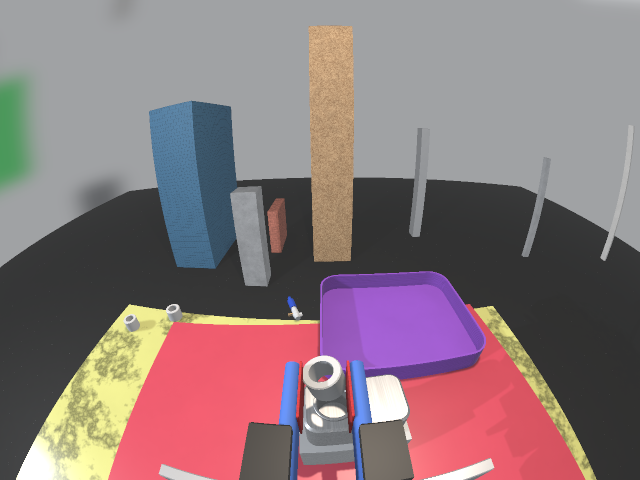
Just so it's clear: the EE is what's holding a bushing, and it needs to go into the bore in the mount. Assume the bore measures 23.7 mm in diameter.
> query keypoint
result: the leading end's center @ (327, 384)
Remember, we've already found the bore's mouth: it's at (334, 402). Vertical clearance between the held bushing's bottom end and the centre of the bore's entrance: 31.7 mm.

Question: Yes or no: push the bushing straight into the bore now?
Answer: No. Swing the bushing's rear end 13° right and 5° farther from the camera, pivoting on its leading end. Shift the bushing 4 mm right and 5 mm farther from the camera. Then guide it straight in.
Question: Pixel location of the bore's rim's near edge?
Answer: (334, 417)
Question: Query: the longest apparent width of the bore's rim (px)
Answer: 35 px
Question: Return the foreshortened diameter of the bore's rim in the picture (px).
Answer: 29 px
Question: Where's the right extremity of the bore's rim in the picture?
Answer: (351, 402)
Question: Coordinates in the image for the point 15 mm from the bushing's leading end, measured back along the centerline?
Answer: (321, 372)
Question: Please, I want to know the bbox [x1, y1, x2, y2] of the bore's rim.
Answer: [316, 388, 351, 417]
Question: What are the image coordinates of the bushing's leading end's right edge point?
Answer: (346, 382)
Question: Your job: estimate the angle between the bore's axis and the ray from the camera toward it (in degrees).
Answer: 28°
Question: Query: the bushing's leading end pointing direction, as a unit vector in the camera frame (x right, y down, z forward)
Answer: [0.24, 0.86, 0.46]
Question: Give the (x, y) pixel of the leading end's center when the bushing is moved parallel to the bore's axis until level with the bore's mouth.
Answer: (327, 408)
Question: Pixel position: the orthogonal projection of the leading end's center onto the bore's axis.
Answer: (335, 378)
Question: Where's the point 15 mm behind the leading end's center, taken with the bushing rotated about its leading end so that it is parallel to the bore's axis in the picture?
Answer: (327, 370)
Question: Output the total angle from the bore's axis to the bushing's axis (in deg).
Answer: 14°
